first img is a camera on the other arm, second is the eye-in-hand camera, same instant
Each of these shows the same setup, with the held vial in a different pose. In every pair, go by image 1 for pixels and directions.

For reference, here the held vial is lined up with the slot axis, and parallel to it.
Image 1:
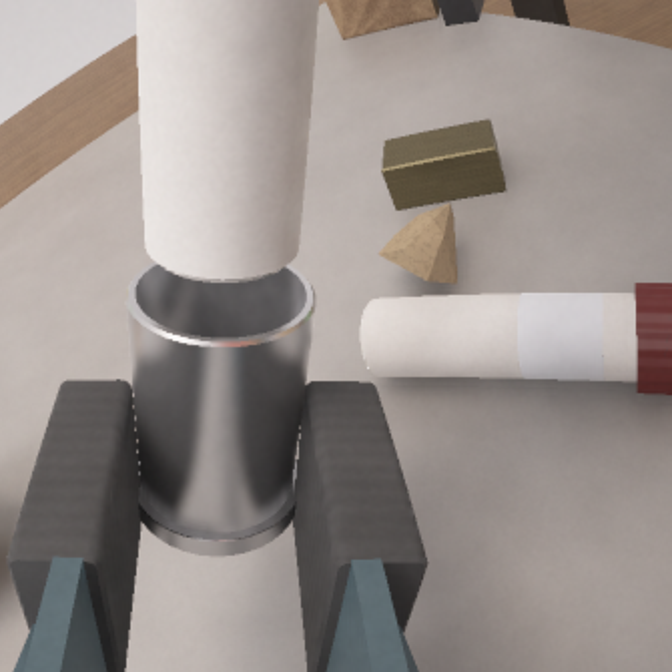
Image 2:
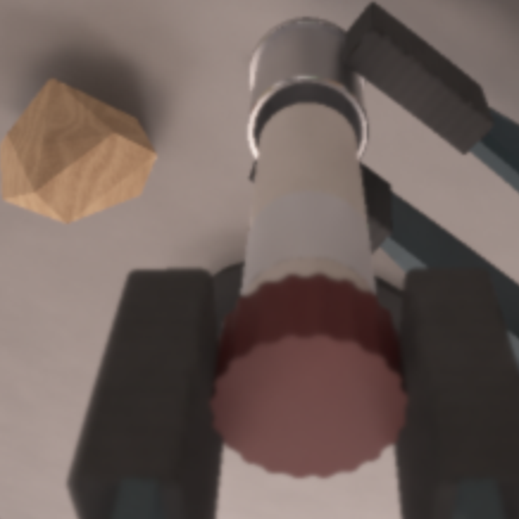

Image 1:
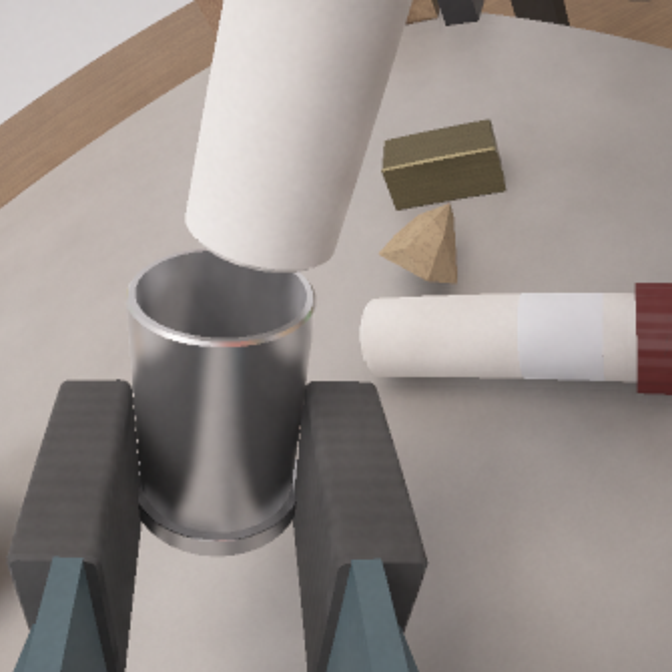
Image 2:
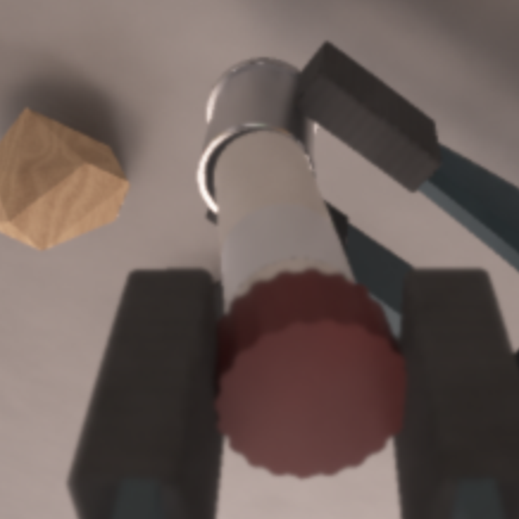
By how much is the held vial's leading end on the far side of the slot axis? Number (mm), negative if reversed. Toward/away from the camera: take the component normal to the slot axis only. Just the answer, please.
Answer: 1.4
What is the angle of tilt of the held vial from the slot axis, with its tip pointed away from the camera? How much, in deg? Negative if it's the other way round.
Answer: 2
